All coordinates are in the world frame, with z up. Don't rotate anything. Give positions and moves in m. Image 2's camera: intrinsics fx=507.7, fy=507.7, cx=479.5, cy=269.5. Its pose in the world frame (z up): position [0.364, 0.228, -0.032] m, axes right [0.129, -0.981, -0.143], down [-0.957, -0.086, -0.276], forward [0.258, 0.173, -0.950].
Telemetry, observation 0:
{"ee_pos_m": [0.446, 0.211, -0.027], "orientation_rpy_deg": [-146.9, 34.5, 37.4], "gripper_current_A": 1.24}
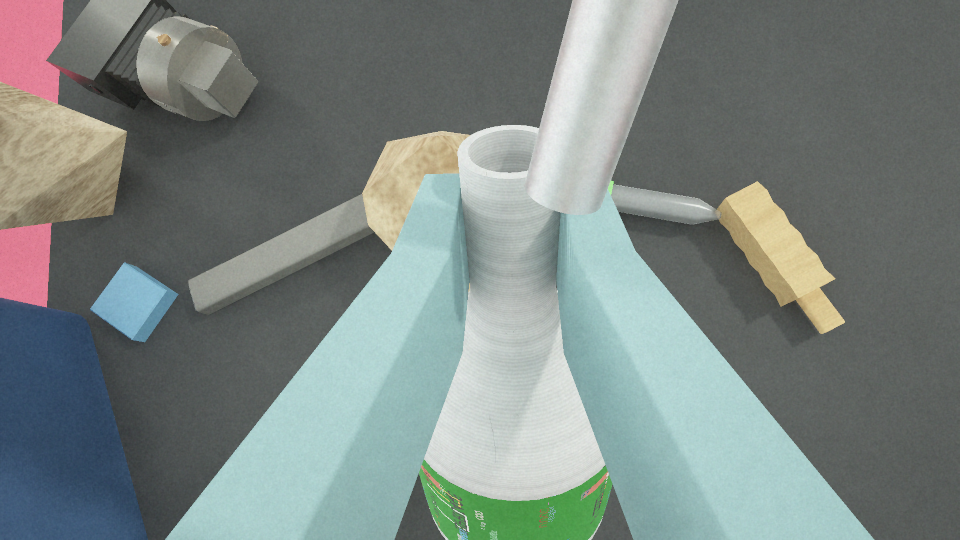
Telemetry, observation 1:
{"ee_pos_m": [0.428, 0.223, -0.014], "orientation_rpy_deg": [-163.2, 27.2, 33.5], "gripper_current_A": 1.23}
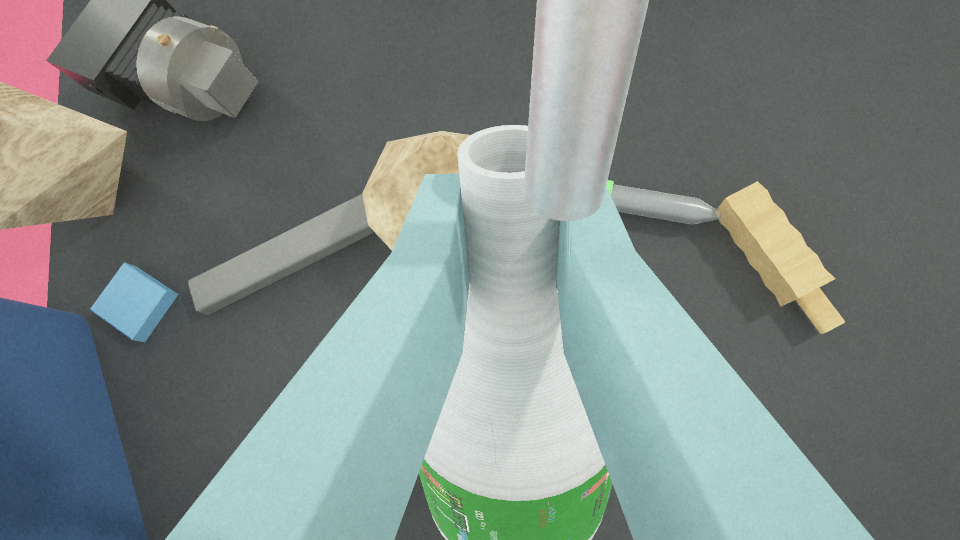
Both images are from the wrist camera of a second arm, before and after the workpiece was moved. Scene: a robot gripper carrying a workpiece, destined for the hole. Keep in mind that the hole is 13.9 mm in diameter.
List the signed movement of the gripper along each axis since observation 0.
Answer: [-0.018, 0.012, 0.013]

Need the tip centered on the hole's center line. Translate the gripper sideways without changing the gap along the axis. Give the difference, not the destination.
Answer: [0.014, 0.009, -0.008]
